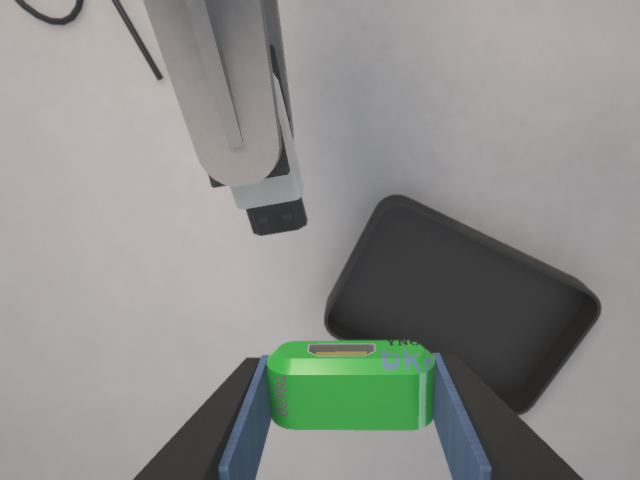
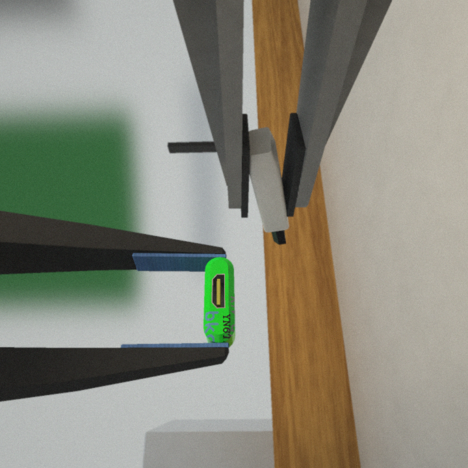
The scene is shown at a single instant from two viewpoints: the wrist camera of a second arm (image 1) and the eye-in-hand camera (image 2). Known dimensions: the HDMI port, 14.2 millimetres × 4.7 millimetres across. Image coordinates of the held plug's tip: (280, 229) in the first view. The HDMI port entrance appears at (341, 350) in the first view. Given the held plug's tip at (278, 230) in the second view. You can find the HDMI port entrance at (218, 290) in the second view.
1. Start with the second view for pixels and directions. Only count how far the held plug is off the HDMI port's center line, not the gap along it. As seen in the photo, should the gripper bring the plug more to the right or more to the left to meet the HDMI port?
It should bring it more to the left.
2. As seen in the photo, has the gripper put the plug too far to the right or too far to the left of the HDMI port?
It has put it too far to the right.
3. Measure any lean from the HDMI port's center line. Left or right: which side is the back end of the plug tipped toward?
Left
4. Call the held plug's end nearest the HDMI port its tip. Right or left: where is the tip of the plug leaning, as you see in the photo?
right
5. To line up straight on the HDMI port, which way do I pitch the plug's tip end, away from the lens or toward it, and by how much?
Away from the lens, 8°
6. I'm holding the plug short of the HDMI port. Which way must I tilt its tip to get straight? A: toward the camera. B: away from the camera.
B
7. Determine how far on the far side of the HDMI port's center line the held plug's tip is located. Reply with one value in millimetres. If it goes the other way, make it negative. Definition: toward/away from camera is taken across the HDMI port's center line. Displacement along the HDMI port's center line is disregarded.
18
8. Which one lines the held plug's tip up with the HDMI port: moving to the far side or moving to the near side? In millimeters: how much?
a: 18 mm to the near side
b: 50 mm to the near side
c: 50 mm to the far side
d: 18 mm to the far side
a
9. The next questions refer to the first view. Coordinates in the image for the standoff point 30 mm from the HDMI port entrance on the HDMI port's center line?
(336, 217)
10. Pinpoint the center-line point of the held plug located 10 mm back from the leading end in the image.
(270, 194)
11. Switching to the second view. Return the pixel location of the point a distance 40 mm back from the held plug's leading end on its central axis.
(260, 144)
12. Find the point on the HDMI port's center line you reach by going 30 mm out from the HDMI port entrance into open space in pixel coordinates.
(214, 257)
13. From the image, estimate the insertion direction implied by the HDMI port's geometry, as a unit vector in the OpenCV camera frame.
[0.01, 0.51, 0.86]
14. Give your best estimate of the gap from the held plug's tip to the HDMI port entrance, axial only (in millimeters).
21 mm
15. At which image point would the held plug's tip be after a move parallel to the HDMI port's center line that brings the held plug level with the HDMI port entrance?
(273, 255)
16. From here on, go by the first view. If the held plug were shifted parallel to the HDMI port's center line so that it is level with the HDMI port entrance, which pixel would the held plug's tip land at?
(285, 304)
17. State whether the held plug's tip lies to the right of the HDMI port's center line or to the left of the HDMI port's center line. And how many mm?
Left, 13 mm
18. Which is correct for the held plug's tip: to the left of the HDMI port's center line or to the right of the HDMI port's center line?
Left
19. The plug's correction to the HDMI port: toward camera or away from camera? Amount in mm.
Toward camera, 25 mm.
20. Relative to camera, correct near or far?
Near
